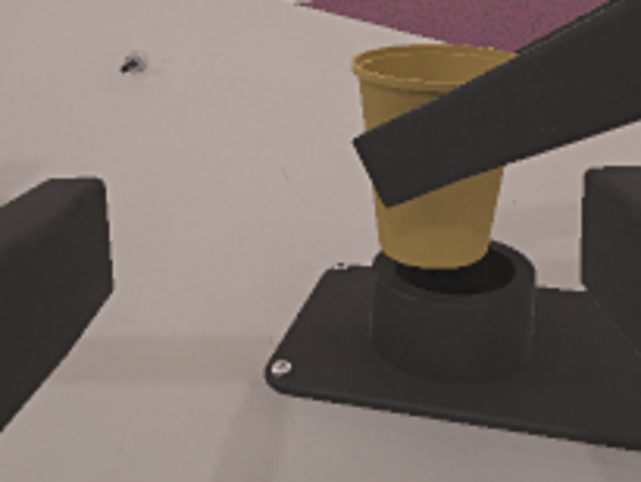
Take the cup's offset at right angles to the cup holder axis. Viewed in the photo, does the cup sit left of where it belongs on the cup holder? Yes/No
Yes
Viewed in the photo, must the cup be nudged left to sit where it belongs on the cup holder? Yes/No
No
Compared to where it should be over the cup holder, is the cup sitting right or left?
left
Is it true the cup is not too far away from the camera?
Yes
